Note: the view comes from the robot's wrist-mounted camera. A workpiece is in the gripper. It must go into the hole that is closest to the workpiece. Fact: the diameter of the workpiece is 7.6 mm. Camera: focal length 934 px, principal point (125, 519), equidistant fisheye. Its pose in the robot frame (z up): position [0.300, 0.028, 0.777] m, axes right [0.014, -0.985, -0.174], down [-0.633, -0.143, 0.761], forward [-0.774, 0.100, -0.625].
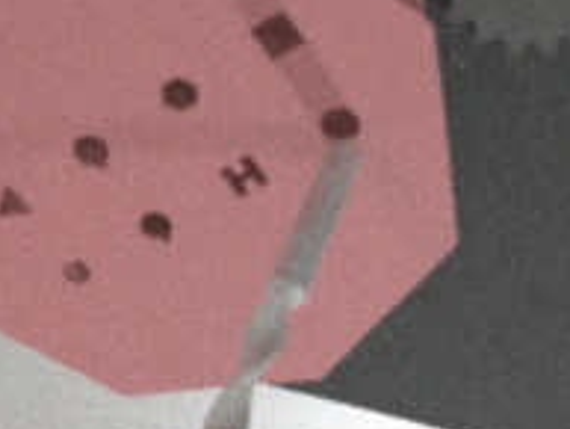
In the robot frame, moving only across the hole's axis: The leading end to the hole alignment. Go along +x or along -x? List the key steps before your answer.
Move right ≈ -1.2 mm, along [0.17, -0.99, 0.00]
Move to the far side ≈ -4.9 mm, along [-0.99, -0.17, 0.00]
x: -1.2 × 0.17 + -4.9 × -0.99 = 4.6 mm
Final answer: +x
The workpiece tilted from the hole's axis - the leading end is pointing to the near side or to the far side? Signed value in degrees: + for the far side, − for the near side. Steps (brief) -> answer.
Leading end at (347, 150)
50 mm back along its center line: (269, 329)
If it were straight, that would be at (350, 289)
The difference has a component of 53.6 px to the far side
At about 4.66 px/mm, that's 53.6 / 4.66 = 11.5 mm
Its tail end leans asin(11.5 / 50) = 13° that way, so its leading end points to the near side
Final answer: -13
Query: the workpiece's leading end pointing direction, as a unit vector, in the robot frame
[0.28, -0.24, -0.93]
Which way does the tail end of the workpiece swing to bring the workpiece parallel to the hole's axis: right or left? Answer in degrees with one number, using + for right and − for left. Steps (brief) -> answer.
Leading end at (347, 150)
50 mm back along its center line: (269, 329)
If it were straight, that would be at (350, 289)
The difference has a component of 83.2 px left
At about 5.81 px/mm, that's 83.2 / 5.81 = 14.3 mm
Its tail end leans asin(14.3 / 50) = 17° that way, so its leading end points right
Final answer: 17
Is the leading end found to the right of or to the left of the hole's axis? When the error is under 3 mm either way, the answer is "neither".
neither
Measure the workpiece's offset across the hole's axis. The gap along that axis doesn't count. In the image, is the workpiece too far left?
No
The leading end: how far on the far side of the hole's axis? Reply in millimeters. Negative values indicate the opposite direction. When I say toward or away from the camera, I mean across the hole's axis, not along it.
4.9
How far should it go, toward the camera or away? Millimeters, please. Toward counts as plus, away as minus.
+4.9 mm
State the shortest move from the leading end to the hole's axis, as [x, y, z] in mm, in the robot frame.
[4.6, 2.0, 0.0]
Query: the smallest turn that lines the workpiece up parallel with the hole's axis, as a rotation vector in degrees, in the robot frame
[14, 16, 0]
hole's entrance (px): (340, 125)
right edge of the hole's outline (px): (360, 125)
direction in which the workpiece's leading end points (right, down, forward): [0.40, -0.85, 0.34]
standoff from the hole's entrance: 2.3 mm
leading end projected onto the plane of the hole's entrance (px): (346, 145)
